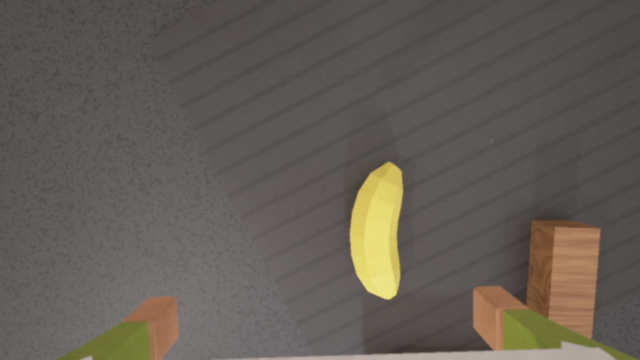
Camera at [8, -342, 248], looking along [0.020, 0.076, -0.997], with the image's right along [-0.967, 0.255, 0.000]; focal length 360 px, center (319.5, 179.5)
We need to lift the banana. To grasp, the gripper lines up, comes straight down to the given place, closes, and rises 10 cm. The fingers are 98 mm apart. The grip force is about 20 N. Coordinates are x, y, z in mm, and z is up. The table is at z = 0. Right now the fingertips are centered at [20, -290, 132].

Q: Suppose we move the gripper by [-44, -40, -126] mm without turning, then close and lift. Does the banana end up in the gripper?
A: No

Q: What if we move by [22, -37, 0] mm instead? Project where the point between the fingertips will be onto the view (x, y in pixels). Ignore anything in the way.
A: [231, 222]

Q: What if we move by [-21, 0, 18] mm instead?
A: [398, 322]

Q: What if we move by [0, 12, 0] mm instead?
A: [334, 346]

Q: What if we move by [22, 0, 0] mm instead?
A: [261, 328]

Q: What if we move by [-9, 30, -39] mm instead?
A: [361, 331]
